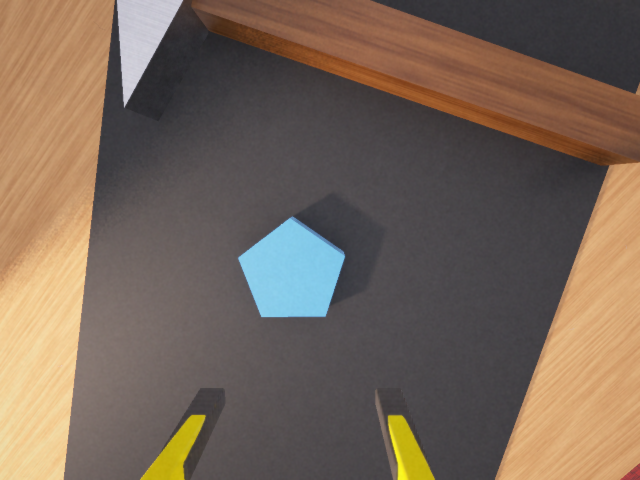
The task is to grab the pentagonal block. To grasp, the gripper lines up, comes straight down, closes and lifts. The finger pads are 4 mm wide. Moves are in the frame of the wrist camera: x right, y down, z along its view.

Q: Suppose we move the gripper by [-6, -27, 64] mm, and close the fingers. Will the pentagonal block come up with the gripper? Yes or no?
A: Yes
